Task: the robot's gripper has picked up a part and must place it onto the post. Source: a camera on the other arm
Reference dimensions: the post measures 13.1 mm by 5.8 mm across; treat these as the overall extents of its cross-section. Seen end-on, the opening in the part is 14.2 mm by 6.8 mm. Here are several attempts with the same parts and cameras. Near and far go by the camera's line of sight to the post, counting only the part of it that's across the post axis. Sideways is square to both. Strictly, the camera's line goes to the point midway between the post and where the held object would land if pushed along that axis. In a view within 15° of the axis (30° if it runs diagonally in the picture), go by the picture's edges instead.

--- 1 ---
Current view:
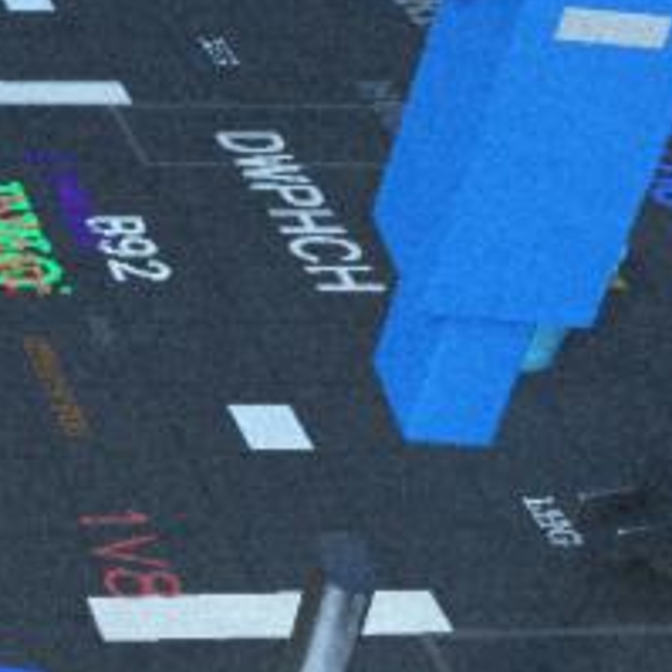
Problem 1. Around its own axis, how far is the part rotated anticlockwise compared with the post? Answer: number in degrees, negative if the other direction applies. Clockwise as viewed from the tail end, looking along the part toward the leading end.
4
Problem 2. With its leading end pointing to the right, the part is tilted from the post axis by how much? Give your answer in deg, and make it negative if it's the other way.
-3
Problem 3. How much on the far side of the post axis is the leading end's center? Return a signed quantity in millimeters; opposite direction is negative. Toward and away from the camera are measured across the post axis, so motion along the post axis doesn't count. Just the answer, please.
10.7

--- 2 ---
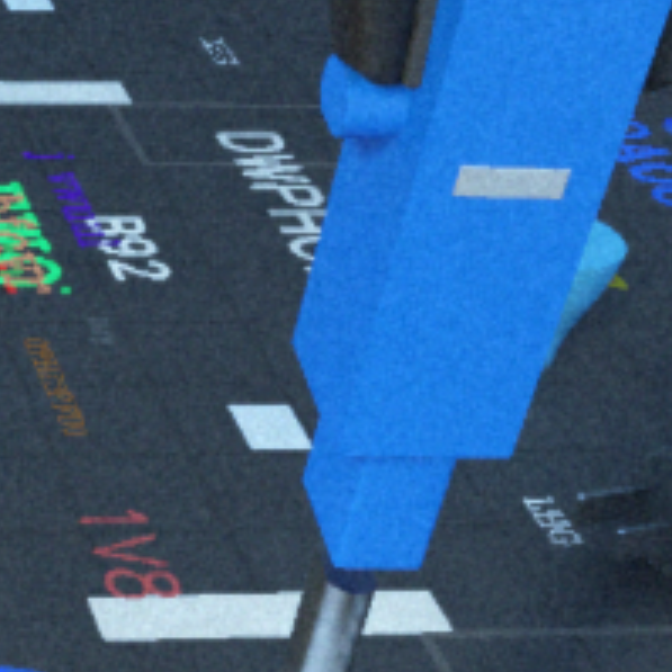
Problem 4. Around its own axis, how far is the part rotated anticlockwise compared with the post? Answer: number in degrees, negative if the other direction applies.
5
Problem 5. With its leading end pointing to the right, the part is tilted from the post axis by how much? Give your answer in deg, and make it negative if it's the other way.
-1
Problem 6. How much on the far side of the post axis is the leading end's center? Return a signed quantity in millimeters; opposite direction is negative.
0.3

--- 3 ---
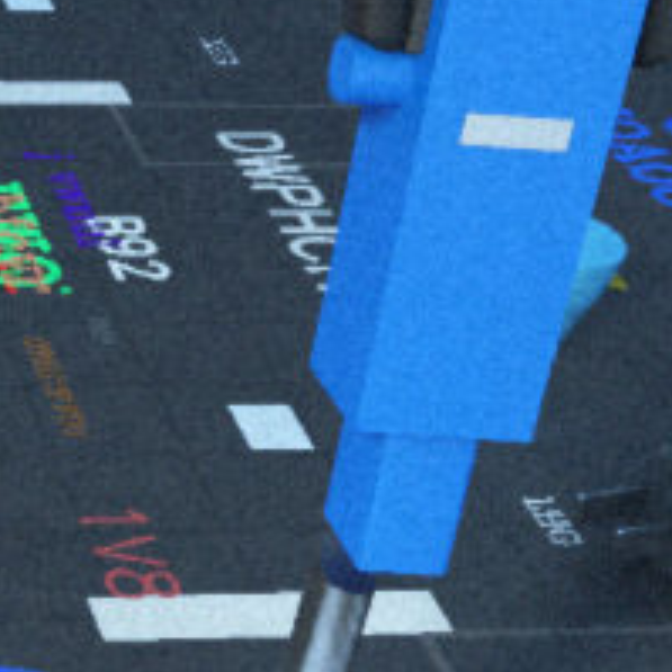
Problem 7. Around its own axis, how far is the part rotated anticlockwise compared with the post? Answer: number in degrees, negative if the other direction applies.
2
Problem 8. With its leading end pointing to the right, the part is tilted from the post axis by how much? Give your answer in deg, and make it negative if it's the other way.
3
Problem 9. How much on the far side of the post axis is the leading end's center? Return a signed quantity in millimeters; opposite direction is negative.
-1.7

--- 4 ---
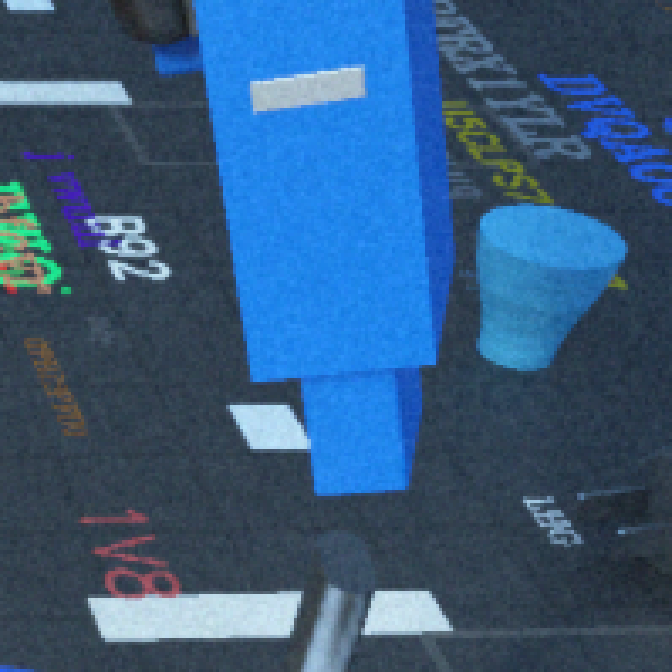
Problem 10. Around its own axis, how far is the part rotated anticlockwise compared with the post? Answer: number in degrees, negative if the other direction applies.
-15
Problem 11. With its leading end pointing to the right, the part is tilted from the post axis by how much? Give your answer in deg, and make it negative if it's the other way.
19
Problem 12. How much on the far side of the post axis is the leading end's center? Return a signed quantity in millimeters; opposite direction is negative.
2.2
